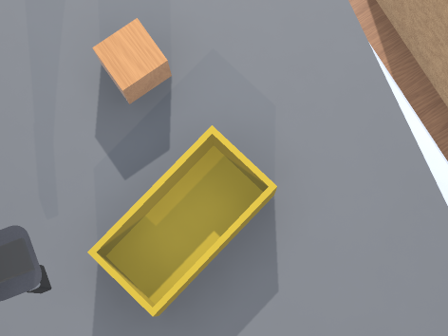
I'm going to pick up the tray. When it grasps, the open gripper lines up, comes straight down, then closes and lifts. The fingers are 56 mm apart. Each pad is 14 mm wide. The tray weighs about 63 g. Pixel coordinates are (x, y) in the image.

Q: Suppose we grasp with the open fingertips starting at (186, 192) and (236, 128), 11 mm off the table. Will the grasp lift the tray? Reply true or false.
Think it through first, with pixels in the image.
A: Way in: clear.
The fingers overlap it by 30 mm from their tips.
Width at the pads: 4 mm
Once gripped, the pads press on it head-on.
Weight: about 63 g
Center of mass: (185, 223), 58 mm horizontally from the middle of where it's gripped
The pads can hold that.
Answer: true
